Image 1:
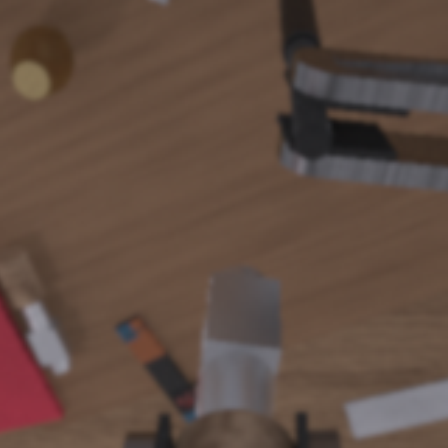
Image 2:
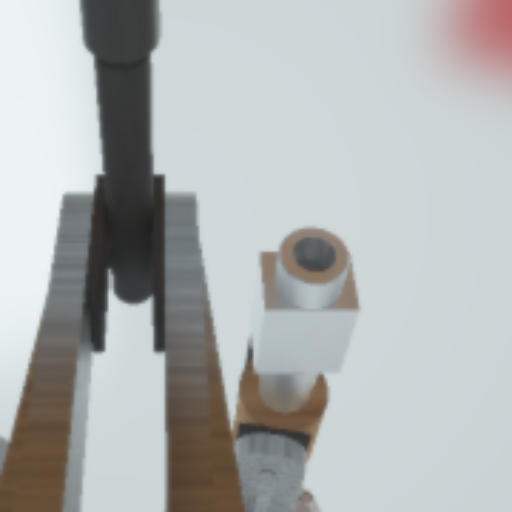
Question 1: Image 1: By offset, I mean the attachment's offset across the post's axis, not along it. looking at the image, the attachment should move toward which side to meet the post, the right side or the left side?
the right side

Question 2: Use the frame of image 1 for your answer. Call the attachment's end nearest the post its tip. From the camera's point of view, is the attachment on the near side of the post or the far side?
The far side.
